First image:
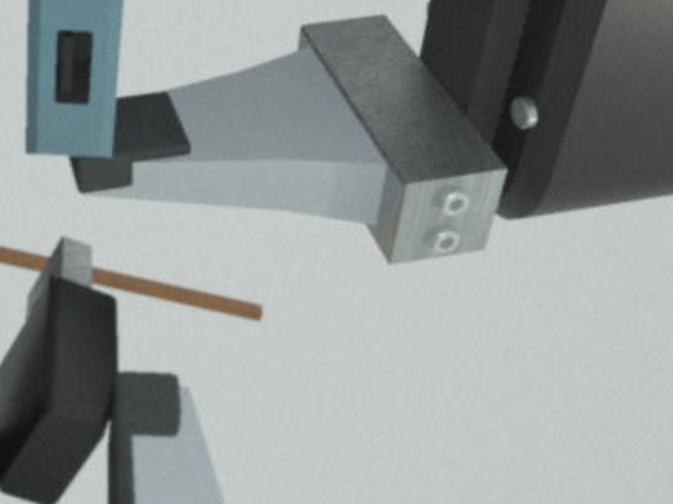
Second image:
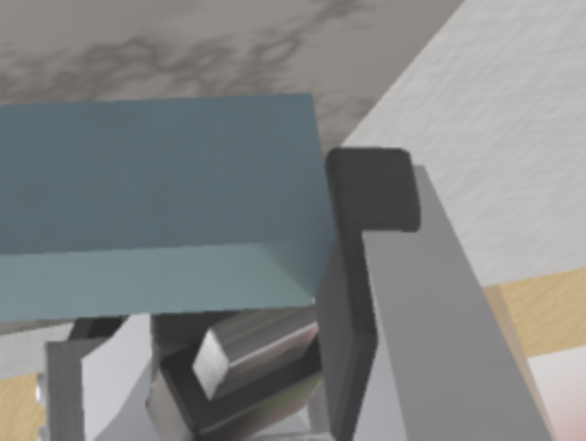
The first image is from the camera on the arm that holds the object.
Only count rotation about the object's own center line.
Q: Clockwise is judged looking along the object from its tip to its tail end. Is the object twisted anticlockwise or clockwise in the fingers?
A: Anticlockwise

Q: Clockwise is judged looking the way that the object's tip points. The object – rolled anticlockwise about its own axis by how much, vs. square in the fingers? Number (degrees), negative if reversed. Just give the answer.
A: -22

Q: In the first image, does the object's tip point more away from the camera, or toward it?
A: Away

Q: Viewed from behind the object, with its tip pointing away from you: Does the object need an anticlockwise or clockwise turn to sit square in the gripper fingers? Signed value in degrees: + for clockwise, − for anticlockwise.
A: -22

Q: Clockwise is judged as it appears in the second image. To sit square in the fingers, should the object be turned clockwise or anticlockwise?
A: Clockwise
